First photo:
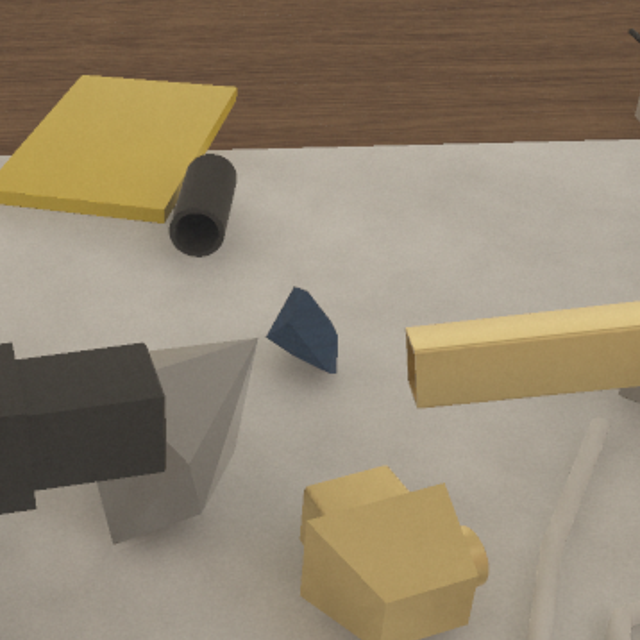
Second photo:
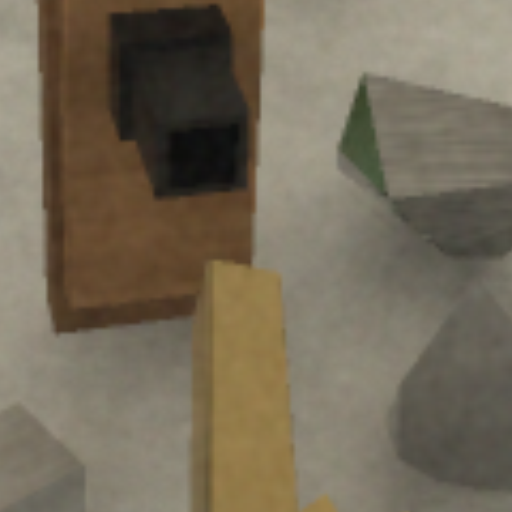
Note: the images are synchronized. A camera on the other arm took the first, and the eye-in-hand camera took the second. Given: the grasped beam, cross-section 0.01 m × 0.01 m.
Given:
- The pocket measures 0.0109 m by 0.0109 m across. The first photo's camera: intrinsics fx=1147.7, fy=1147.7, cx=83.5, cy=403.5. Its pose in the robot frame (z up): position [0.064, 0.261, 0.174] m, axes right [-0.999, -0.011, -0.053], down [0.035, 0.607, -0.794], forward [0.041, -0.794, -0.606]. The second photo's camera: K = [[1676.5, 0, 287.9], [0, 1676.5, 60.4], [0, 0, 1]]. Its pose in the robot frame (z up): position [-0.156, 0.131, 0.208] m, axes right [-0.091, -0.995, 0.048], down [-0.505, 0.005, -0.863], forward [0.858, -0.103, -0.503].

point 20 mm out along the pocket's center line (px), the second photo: [233, 232]
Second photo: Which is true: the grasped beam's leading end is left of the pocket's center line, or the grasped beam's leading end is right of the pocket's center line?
left
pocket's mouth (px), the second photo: [203, 157]
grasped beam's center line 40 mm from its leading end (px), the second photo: [241, 483]
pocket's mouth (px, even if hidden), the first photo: [156, 406]
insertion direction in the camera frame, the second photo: [-0.26, -0.50, 0.83]
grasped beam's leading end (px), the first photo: [411, 367]
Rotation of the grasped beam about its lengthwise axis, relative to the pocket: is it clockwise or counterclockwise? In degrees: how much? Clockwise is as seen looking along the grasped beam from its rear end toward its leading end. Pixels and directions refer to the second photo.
clockwise, 12 degrees
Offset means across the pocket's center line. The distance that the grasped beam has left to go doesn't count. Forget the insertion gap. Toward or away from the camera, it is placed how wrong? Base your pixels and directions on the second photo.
Too much toward the camera
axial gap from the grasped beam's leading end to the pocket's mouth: 39.6 mm
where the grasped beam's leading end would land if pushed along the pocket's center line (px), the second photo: [176, 138]
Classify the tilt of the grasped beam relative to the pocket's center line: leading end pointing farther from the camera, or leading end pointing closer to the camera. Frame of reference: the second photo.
farther
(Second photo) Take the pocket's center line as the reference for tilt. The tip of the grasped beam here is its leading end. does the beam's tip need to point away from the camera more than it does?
no
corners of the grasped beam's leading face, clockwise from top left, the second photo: [208, 258], [282, 272], [264, 335], [192, 322]
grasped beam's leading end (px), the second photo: [236, 297]
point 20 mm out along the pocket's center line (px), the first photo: [279, 388]
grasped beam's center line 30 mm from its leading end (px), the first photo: [615, 345]
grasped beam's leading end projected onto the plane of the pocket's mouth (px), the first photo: [162, 402]
